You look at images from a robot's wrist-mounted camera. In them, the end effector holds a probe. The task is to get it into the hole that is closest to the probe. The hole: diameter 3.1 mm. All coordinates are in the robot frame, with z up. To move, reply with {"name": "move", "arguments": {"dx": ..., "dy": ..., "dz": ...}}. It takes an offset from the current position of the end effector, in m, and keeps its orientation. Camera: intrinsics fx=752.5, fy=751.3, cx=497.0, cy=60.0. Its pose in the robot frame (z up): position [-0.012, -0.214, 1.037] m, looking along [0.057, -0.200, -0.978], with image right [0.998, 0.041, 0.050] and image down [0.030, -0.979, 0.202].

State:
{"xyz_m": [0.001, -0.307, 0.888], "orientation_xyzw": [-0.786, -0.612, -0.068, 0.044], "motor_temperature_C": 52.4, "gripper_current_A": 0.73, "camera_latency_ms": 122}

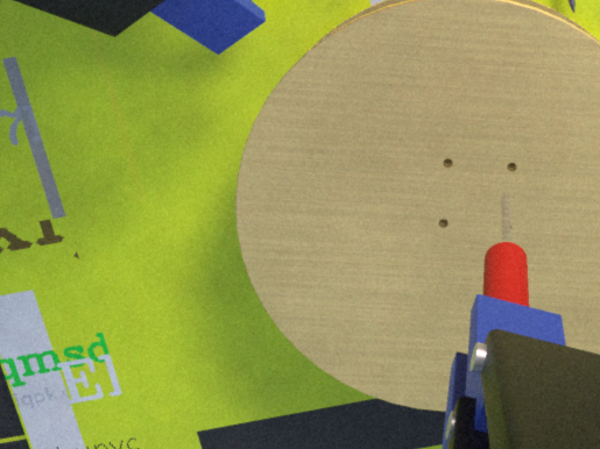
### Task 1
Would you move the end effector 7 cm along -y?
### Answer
{"name": "move", "arguments": {"dx": 0.000, "dy": -0.070, "dz": 0.000}}
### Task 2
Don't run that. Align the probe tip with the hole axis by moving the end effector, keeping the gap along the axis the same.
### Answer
{"name": "move", "arguments": {"dx": 0.003, "dy": 0.001, "dz": 0.000}}
